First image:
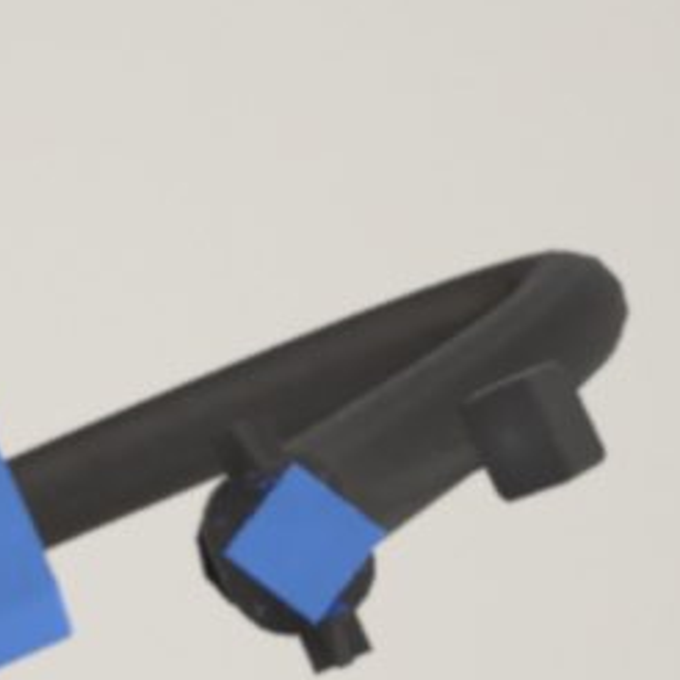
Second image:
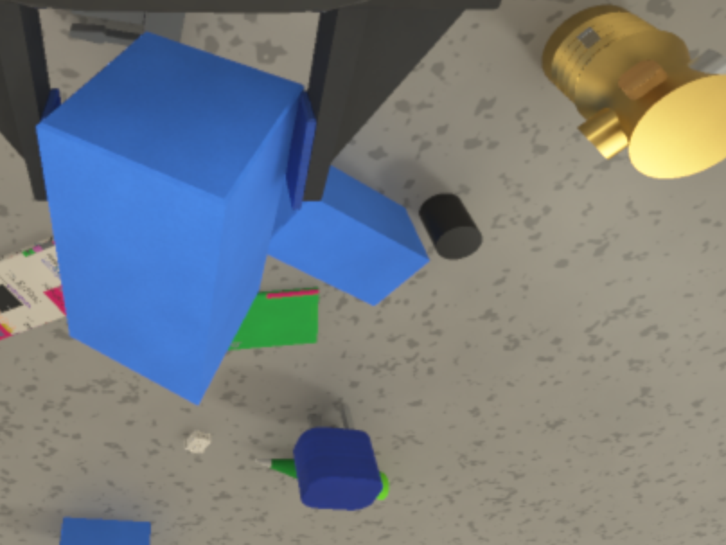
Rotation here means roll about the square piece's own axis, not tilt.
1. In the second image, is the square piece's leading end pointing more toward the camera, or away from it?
Away

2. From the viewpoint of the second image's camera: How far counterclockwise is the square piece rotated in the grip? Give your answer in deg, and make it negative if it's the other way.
-29

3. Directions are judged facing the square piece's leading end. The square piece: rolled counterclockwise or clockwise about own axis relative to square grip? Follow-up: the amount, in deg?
Counterclockwise, 29°

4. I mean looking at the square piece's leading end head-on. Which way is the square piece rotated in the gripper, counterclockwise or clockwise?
Counterclockwise

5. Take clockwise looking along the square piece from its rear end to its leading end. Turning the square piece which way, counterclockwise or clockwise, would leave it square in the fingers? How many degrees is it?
Counterclockwise, 29°

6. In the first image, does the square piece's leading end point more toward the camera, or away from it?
Toward
